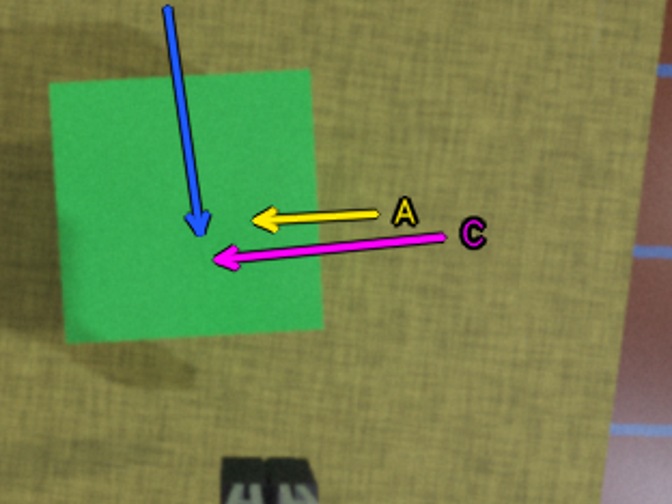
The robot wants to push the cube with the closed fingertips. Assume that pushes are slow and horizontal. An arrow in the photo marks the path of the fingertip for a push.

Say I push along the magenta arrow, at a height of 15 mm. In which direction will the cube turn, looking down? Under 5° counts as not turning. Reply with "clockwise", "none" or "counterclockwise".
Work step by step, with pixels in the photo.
The push goes from (442, 237) to (217, 259).
In the photo, it goes mostly left.
The center of mass is at (194, 215).
The push's line passes below the center of mass.
Pushing left, below the center of mass, turns it clockwise.
Answer: clockwise
